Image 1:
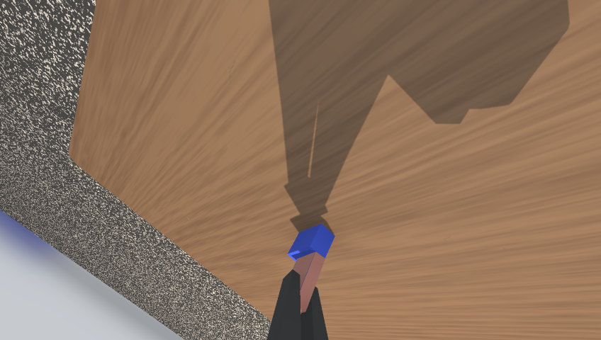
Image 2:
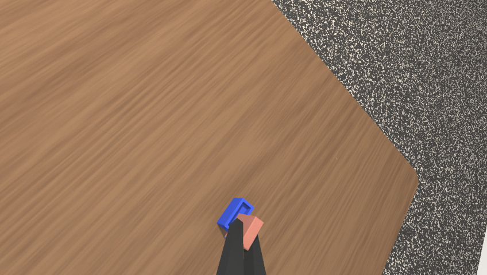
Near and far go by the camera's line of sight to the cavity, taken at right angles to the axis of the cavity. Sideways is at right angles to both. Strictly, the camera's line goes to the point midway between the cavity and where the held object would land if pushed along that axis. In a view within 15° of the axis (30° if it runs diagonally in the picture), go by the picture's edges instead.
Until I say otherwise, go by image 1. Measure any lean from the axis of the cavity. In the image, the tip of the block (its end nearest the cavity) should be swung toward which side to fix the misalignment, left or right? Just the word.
right
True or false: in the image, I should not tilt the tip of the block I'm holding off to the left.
True
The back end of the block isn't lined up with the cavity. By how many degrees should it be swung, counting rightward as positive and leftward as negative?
-4°
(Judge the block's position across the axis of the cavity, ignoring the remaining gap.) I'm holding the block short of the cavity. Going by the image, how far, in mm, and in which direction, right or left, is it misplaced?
3.4 mm, right
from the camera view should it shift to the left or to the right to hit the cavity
to the left
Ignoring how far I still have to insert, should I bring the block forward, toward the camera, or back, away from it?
I should bring it back.
